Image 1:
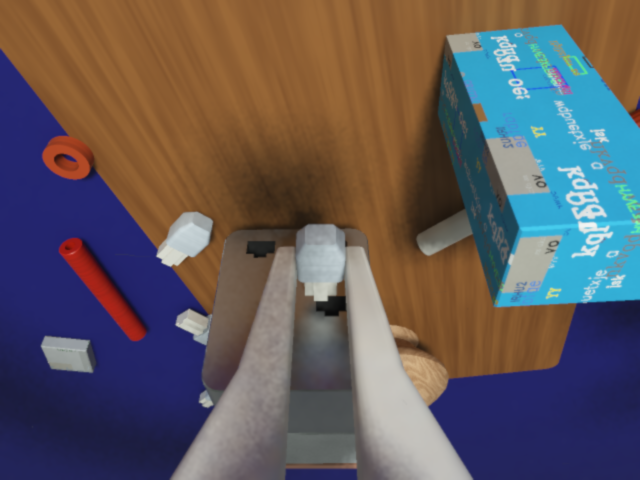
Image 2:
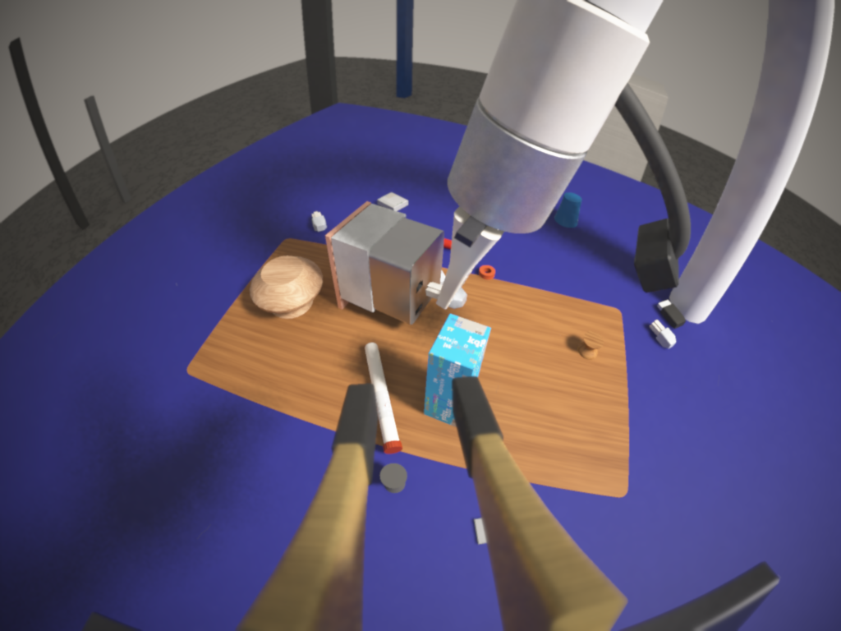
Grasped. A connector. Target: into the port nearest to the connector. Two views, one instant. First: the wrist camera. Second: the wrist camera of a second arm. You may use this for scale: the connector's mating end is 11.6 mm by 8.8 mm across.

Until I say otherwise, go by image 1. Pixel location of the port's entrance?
(331, 303)
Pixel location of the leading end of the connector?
(320, 288)
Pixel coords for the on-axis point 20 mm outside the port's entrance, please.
(331, 272)
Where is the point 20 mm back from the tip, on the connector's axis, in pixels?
(320, 259)
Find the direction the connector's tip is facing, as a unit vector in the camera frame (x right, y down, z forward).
[0.00, 0.59, 0.81]
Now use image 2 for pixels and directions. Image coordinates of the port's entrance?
(419, 286)
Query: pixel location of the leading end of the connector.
(429, 288)
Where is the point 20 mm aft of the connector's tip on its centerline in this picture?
(449, 295)
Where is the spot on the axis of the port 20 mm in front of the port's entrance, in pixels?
(439, 294)
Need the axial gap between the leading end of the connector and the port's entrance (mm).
7.3
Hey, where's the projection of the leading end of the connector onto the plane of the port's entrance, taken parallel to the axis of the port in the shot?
(421, 285)
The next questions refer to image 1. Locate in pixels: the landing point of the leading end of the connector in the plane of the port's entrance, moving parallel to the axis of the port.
(321, 299)
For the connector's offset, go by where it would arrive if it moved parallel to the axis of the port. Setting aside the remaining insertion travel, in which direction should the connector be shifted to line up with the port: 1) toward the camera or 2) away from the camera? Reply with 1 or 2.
1
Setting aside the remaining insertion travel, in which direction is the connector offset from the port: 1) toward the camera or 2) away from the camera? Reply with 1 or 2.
2
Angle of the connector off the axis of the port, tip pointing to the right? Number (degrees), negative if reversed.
-1
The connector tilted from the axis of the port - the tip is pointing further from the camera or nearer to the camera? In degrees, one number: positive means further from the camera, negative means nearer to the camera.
+5
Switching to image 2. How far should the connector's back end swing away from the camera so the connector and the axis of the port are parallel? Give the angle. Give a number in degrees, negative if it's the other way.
+5
